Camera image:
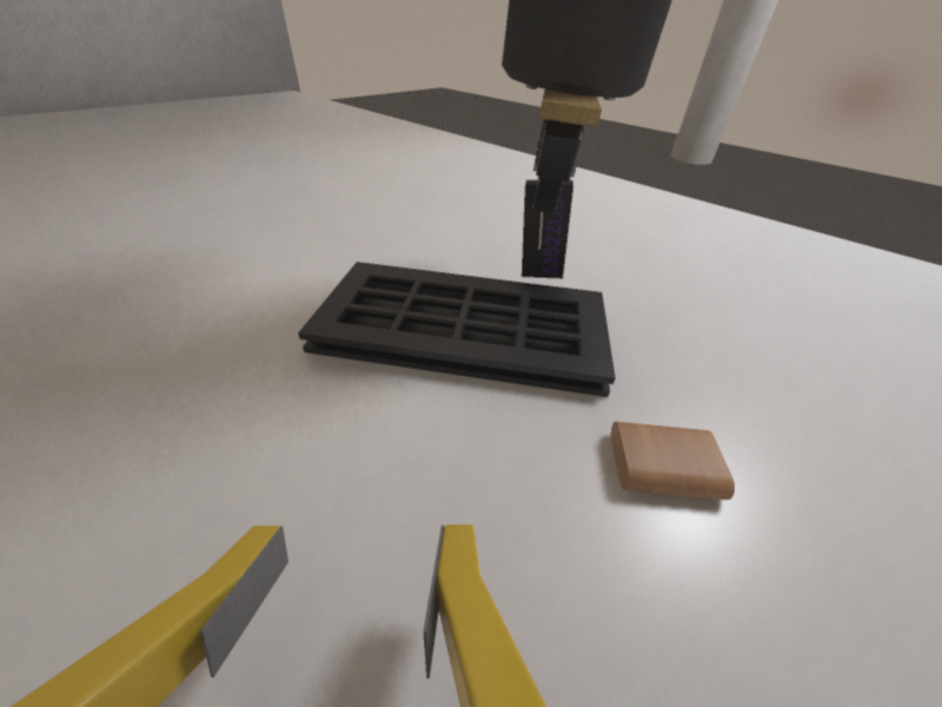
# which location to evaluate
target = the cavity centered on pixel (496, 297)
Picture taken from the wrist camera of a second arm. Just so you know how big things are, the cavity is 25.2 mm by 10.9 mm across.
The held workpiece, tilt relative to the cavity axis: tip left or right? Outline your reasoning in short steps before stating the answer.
Tip at (542, 274)
30 mm back along its center line: (545, 225)
If it were straight, that would be at (550, 226)
The difference has a component of 4.8 px left
At about 1.85 px/mm, that's 4.8 / 1.85 = 2.6 mm
Its rear end leans asin(2.6 / 30) = 5° that way, so its tip points right
=> Right

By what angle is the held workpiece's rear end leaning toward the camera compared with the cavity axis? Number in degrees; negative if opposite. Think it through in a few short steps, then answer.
Tip at (542, 274)
30 mm back along its center line: (545, 225)
If it were straight, that would be at (550, 226)
The difference has a component of 0.5 px away from the camera
At about 0.75 px/mm, that's 0.5 / 0.75 = 0.7 mm
Its rear end leans asin(0.7 / 30) = 1° that way, so its tip points toward the camera
=> -1

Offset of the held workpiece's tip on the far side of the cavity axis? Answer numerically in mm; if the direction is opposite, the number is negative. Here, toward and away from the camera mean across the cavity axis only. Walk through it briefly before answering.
Tip at (542, 274), cavity at (496, 297)
Gap along the axis ≈ 1.2 mm
Pushed straight in, it lands at (541, 276)
Its miss has a component of 26.4 px away from the camera
Scale that way ≈ 0.93 px/mm
Offset = 26.4 / 0.93 = 28.4 mm
=> +28.4

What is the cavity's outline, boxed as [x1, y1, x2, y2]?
[472, 289, 520, 306]

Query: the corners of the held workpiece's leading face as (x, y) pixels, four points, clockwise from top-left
(523, 270), (561, 271), (561, 279), (522, 277)

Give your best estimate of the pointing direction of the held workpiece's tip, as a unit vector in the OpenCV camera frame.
[0.03, 0.78, 0.63]
